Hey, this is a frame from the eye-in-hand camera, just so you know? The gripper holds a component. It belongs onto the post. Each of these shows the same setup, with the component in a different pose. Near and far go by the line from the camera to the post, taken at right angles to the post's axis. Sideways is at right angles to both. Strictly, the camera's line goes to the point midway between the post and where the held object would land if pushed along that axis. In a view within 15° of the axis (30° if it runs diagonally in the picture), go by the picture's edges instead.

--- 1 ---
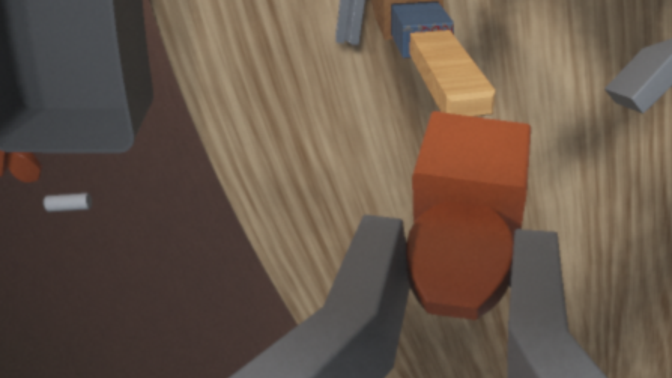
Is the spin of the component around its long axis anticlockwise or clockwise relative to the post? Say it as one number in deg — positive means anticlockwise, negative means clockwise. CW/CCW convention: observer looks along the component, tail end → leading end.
-1.0
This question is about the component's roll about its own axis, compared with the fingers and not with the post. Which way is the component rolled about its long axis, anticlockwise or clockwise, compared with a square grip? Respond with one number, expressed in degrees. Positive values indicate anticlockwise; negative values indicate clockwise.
-3.8
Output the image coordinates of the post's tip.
(472, 107)
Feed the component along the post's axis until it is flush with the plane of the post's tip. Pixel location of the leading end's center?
(453, 104)

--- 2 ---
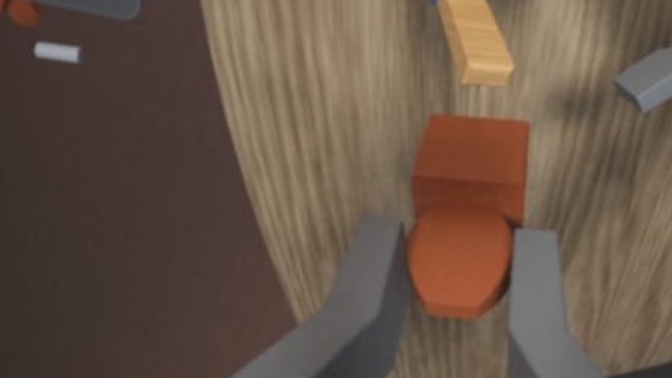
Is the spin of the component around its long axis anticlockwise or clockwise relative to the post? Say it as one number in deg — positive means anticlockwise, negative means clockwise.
14.1
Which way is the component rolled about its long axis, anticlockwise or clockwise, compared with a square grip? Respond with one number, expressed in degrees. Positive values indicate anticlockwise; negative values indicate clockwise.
0.0
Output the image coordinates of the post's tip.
(489, 77)
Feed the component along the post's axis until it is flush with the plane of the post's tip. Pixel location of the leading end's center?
(456, 75)

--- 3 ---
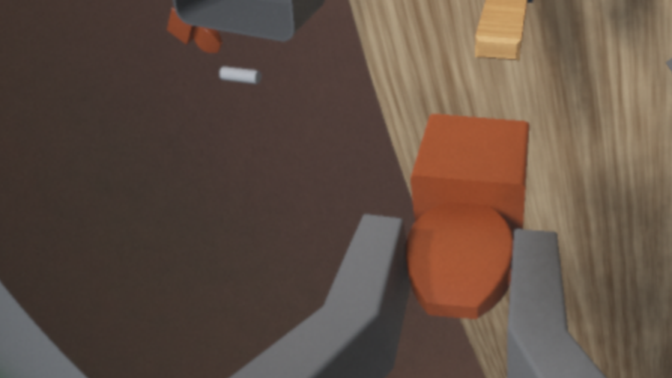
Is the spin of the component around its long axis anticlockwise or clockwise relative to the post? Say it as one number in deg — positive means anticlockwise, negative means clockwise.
0.0
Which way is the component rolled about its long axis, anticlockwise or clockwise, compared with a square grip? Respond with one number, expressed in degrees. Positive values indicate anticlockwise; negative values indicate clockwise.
0.0
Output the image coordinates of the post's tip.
(497, 50)
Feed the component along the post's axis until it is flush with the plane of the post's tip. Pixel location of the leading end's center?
(497, 50)

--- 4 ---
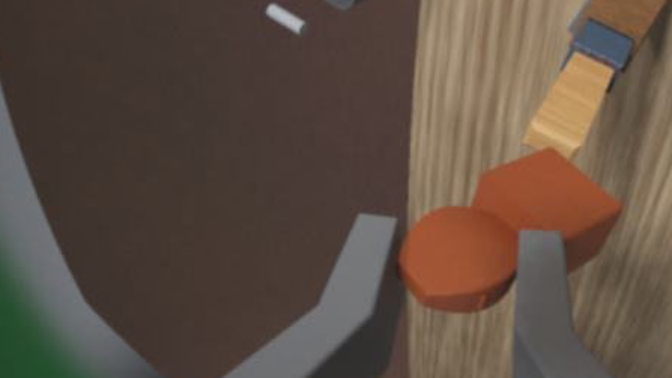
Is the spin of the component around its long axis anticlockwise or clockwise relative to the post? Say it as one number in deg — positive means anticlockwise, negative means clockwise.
2.8
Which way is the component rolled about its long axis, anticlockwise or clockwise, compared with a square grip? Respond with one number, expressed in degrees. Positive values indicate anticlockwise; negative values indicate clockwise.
-19.1
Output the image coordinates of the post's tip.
(550, 146)
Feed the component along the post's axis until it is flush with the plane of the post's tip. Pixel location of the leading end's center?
(586, 168)

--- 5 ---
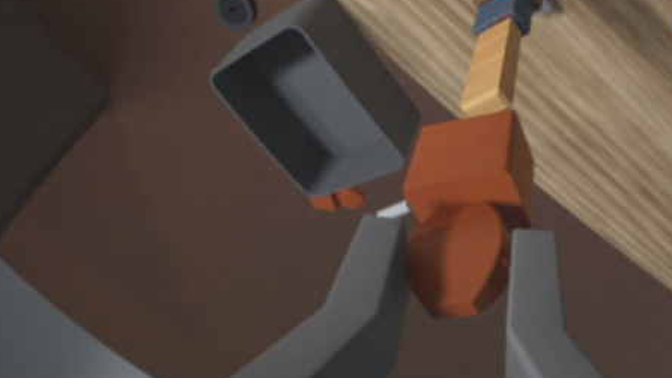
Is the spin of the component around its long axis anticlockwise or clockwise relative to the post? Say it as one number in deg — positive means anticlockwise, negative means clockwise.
-16.0
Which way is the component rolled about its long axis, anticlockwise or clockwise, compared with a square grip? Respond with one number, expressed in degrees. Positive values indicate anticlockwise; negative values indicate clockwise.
19.1
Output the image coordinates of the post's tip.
(485, 108)
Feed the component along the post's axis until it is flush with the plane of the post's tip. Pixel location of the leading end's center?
(492, 75)

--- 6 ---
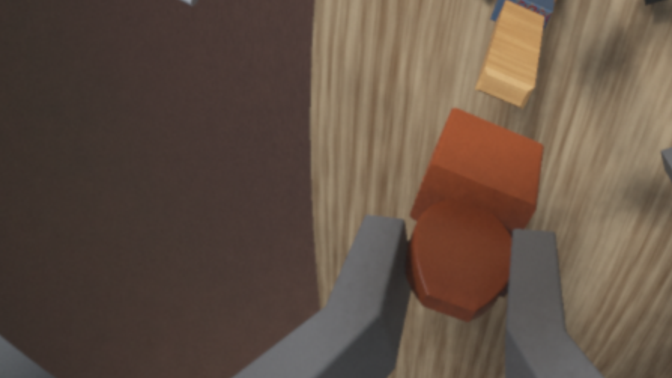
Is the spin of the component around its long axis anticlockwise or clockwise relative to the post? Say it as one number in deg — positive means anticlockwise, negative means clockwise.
-0.3
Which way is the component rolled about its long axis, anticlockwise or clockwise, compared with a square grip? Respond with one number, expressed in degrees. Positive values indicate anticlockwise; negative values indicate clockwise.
-20.5
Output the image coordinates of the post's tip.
(503, 90)
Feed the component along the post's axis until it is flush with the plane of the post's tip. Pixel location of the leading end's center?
(495, 110)

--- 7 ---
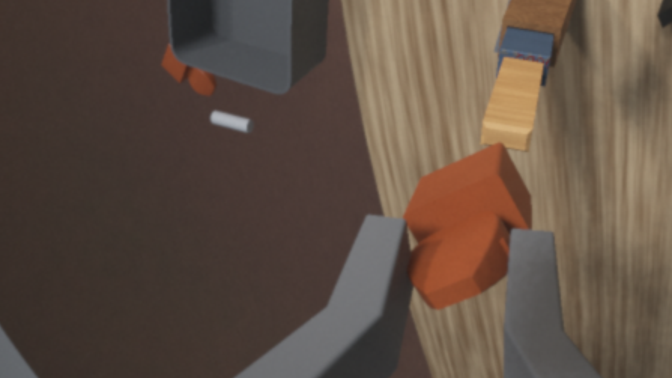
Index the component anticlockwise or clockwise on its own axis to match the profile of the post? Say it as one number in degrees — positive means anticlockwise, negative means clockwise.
-33.8
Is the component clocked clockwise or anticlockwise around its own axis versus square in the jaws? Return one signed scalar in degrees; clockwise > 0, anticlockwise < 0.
-29.6
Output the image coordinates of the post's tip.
(505, 139)
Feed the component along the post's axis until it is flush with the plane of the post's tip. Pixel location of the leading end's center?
(488, 143)
